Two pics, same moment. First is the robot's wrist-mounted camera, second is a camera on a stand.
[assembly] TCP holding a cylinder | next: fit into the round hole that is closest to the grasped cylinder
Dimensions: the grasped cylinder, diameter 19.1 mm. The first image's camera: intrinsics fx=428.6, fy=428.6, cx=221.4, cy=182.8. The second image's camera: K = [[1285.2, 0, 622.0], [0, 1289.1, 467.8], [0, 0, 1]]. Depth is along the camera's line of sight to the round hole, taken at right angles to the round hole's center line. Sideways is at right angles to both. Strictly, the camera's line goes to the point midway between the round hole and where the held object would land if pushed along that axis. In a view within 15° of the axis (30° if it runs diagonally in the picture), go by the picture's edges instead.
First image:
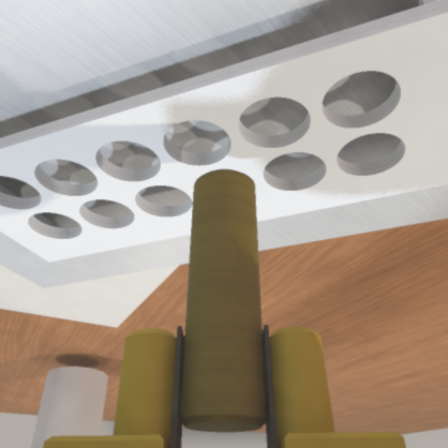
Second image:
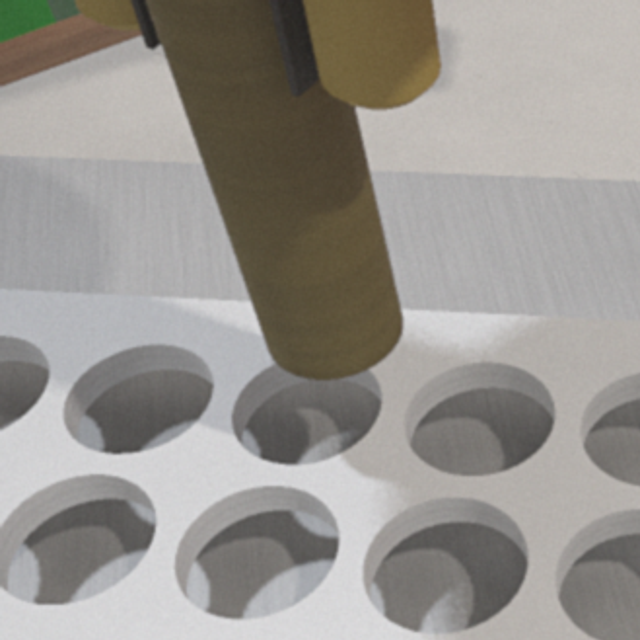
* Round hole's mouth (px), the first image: [197, 144]
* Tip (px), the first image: [224, 185]
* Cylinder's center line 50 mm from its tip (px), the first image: [223, 354]
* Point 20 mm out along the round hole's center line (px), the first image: [194, 193]
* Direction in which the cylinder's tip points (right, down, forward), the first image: [0.01, -0.80, 0.60]
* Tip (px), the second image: [337, 336]
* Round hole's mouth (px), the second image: [307, 407]
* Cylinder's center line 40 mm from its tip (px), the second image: [266, 89]
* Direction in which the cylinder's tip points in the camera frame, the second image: [0.03, 0.63, 0.77]
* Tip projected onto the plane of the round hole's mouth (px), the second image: [361, 421]
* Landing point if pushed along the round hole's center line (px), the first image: [224, 142]
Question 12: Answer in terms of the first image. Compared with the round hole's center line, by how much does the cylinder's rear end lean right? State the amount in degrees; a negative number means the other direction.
0
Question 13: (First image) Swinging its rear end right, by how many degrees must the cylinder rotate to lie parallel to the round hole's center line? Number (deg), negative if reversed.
0
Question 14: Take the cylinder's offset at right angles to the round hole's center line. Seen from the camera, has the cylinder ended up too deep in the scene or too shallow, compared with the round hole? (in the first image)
Too shallow
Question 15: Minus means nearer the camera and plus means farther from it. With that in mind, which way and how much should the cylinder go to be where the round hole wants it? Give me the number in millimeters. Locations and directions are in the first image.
+1.6 mm
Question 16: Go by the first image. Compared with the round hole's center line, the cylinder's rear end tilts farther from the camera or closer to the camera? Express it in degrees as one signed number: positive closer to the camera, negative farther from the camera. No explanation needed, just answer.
0
